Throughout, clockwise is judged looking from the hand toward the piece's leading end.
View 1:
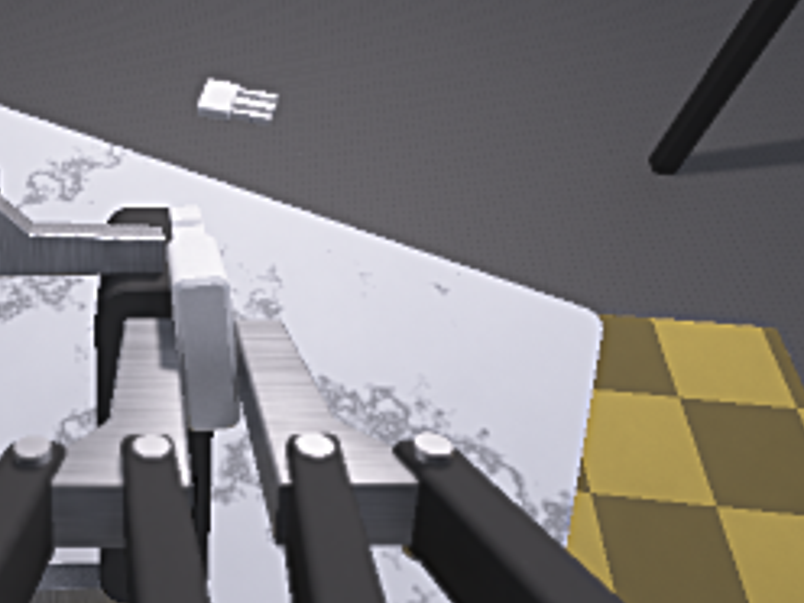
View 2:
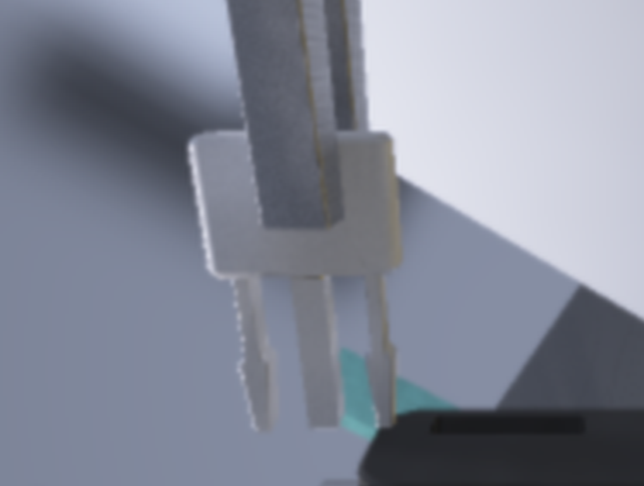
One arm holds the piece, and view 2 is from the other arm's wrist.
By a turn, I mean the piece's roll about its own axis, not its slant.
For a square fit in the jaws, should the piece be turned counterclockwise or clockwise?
clockwise

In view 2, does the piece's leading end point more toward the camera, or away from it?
away
